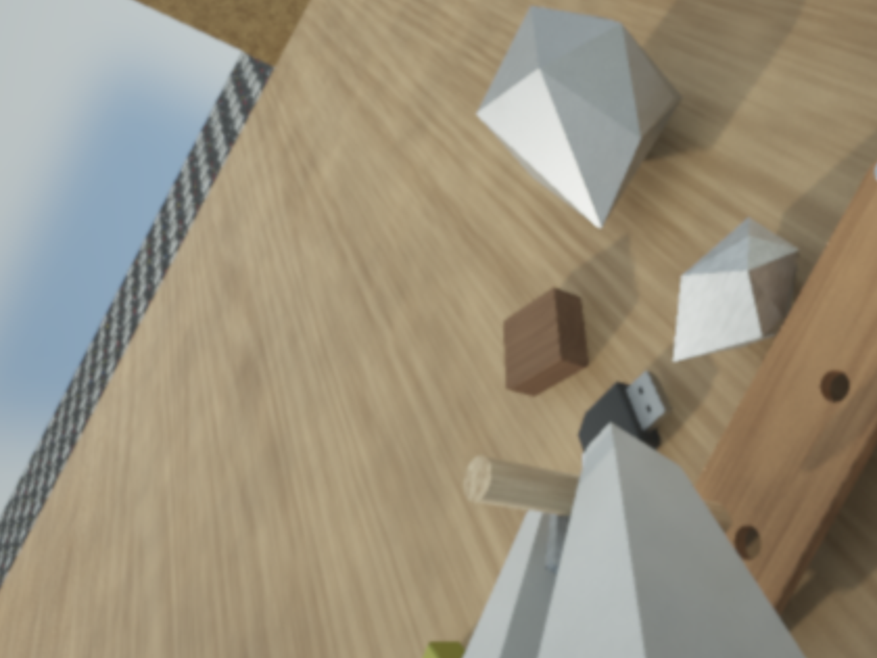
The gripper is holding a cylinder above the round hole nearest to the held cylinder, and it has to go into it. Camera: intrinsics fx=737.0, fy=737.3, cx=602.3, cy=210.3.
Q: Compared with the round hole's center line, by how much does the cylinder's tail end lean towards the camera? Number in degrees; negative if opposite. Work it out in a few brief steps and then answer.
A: If it were straight, the cylinder would be seen about 37° from end-on
It's seen about 36° from end-on
Its tail end leans 37 - 36 = 1° towards the camera, so its tip points away from the camera
Final answer: 1

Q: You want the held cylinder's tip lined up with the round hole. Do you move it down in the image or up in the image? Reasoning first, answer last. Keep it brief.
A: Tip at (727, 522), round hole at (747, 542)
Gap along the axis ≈ 8.3 mm
Pushed straight in, it lands at (750, 525)
Its miss has a component of 17.2 px up in the image
Scale that way ≈ 5.06 px/mm
Offset = 17.2 / 5.06 = 3.4 mm
Final answer: down

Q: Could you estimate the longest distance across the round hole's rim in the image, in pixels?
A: 36 px

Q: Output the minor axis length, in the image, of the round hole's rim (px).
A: 27 px

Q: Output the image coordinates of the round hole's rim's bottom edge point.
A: (746, 560)

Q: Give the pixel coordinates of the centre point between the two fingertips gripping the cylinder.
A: (602, 485)
